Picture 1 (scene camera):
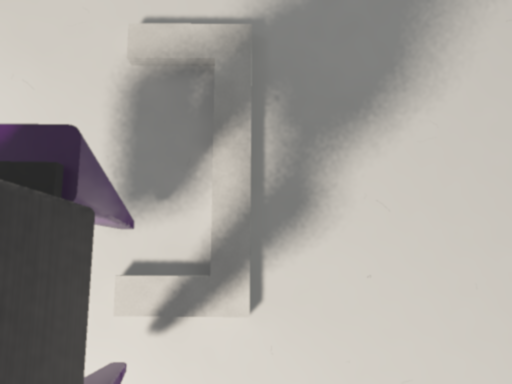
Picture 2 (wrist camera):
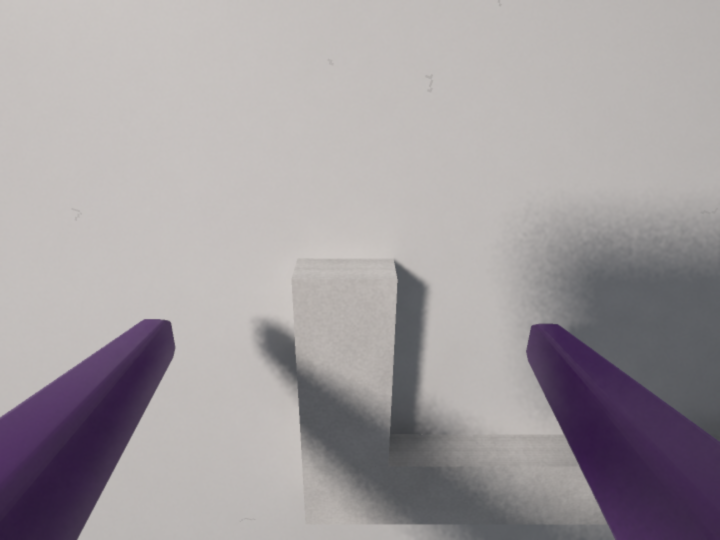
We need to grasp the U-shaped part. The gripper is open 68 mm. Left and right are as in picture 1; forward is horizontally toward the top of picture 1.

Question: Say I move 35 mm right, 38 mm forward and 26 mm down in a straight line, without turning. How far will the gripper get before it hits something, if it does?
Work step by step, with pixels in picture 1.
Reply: Path of the gripper's tip: (123, 294) to (197, 225)
Height above the table: 21 mm to -6 mm
After 34 mm, a finger hits the U-shaped part at (156, 315).
Answer: About 34 mm
